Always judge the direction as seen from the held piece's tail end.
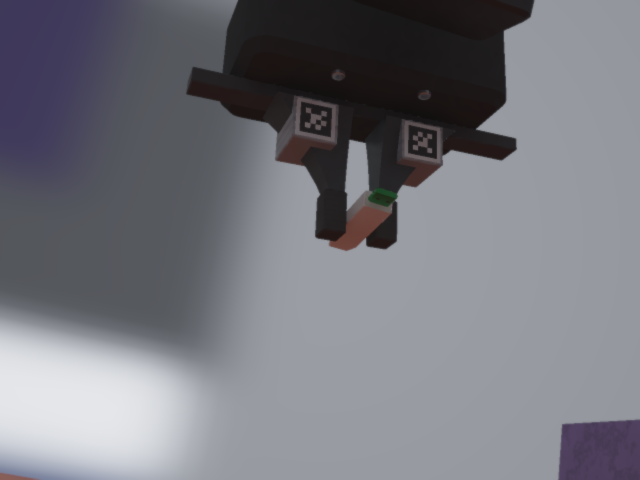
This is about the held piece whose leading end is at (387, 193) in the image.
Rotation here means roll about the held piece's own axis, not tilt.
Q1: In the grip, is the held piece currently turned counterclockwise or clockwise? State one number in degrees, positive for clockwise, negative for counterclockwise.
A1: -7.3
